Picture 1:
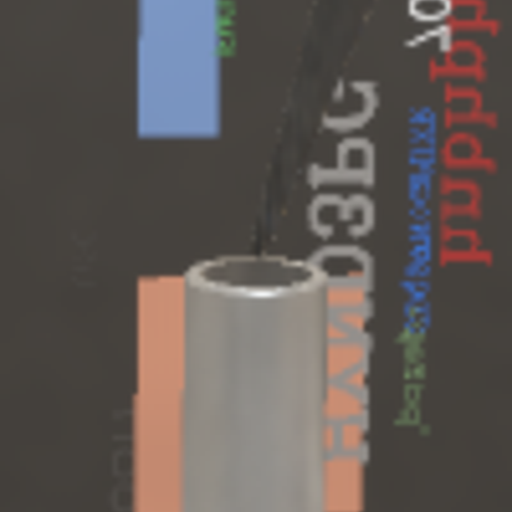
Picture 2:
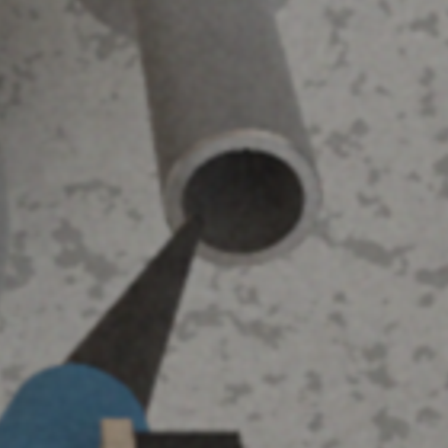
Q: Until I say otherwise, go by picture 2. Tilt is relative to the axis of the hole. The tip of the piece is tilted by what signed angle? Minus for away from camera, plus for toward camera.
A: -16°
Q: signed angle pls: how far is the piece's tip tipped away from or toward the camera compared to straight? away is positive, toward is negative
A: +16°
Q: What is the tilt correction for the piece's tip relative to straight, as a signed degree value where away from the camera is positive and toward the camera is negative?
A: -16°
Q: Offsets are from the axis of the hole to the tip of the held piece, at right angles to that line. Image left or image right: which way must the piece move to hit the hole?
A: Image right
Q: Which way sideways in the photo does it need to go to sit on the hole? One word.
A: right
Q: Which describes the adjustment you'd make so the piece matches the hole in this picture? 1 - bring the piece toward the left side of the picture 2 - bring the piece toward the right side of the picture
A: 2
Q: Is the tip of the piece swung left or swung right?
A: It's swung right.
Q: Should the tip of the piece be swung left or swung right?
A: It should be swung left.
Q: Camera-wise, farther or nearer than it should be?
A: Farther
